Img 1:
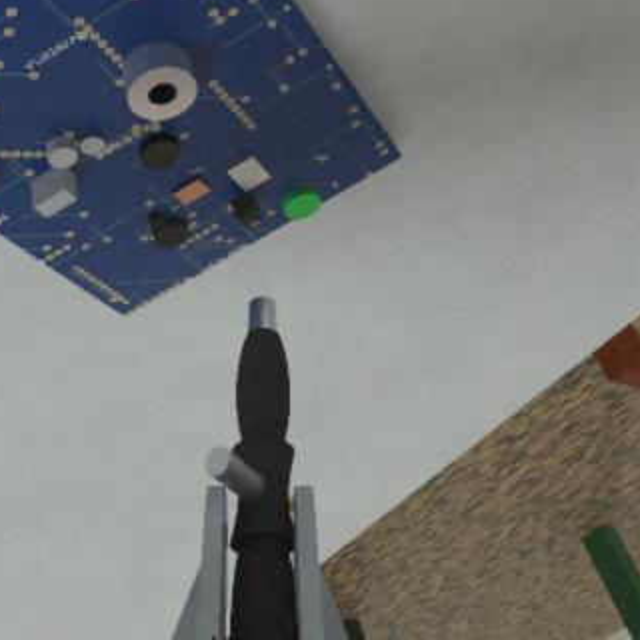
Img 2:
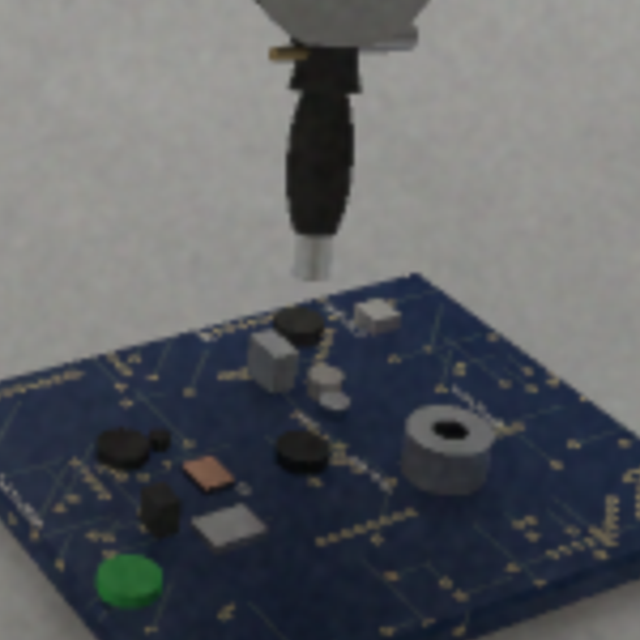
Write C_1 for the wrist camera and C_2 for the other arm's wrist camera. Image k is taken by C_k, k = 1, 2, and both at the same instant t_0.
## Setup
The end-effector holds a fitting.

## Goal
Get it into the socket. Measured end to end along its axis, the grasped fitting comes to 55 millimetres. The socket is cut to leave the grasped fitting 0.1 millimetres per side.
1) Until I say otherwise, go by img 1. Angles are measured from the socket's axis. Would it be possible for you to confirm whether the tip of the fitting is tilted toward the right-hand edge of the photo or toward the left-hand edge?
It is tilted toward the right-hand edge.
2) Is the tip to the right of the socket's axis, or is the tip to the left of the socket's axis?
Right
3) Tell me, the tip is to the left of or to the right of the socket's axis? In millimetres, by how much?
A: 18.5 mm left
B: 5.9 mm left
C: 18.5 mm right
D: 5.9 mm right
D
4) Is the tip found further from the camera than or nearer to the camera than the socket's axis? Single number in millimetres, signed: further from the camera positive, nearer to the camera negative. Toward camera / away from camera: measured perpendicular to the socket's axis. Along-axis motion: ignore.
23.5
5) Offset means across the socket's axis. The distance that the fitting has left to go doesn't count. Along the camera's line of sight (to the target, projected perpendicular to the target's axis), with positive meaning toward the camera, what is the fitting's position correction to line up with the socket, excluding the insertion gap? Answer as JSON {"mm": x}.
{"mm": 23.5}
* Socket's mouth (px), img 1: (162, 94)
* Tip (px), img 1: (262, 304)
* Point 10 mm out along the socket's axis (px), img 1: (174, 137)
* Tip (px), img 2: (311, 276)
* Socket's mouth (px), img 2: (450, 429)
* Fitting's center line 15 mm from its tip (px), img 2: (320, 154)
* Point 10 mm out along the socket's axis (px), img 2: (461, 366)
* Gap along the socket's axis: 27.8 mm
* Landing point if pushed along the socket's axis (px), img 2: (287, 464)
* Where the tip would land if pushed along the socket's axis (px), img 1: (222, 174)
